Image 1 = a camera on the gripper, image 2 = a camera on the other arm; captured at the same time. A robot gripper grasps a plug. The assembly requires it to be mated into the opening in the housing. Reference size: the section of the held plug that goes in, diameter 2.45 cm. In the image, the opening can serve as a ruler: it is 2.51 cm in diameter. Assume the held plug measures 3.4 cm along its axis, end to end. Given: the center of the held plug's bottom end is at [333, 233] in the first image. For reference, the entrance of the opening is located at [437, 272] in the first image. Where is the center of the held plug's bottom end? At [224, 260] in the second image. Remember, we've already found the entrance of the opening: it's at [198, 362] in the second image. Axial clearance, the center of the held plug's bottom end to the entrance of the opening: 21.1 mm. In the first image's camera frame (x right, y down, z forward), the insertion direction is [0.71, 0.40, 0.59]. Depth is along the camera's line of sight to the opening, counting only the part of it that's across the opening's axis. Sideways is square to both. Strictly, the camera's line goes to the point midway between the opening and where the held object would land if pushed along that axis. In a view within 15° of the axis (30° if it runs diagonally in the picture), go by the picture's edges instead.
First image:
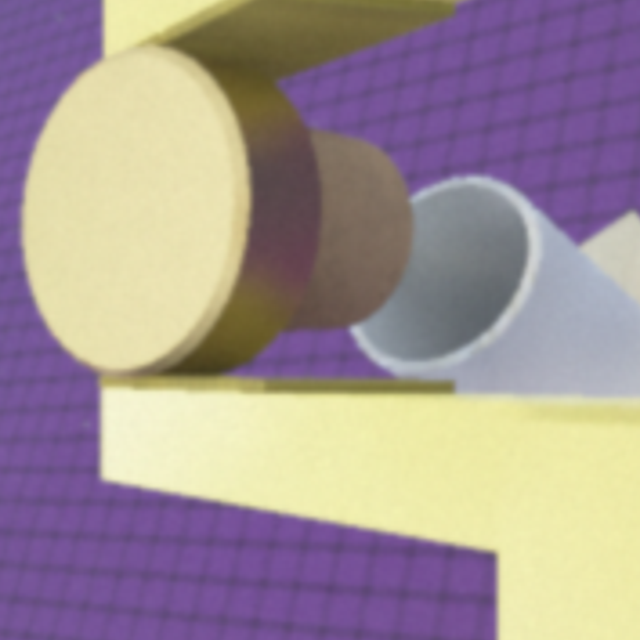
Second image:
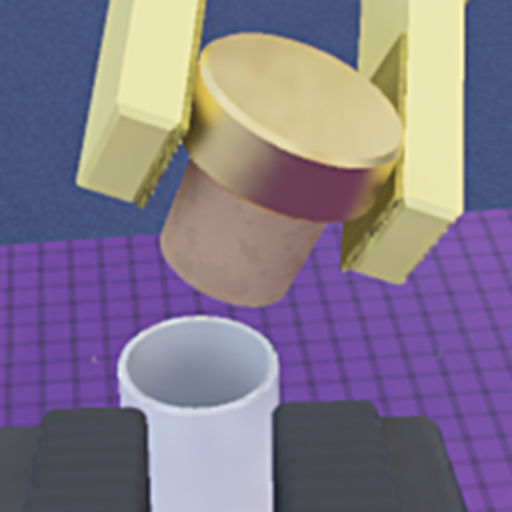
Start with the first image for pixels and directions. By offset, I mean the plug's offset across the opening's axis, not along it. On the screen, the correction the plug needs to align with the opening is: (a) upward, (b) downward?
(a) upward
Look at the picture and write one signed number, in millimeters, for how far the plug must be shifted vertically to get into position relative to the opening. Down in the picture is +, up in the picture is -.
-4 mm
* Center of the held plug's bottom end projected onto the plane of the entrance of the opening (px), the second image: [227, 361]
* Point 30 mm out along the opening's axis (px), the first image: [298, 160]
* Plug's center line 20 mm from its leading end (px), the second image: [271, 165]
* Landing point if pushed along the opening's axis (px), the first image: [429, 307]
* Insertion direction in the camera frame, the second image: [0.04, 0.81, 0.59]
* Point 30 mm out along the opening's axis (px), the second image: [192, 217]
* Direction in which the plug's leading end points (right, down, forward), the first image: [0.79, 0.01, 0.62]
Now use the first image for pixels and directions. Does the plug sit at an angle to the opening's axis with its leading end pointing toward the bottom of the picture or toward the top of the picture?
Up
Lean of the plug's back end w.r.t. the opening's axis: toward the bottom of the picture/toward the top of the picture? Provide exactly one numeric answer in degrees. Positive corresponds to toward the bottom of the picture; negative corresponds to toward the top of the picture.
19.7
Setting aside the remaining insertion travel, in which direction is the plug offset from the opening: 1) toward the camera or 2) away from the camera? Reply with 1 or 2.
1
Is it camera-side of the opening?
Yes.
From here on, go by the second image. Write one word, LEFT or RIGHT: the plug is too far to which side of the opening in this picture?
RIGHT
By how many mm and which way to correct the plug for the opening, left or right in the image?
5 mm left
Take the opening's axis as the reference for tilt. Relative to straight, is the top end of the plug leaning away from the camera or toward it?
It leans 1.6 degrees toward the camera.
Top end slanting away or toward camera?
toward
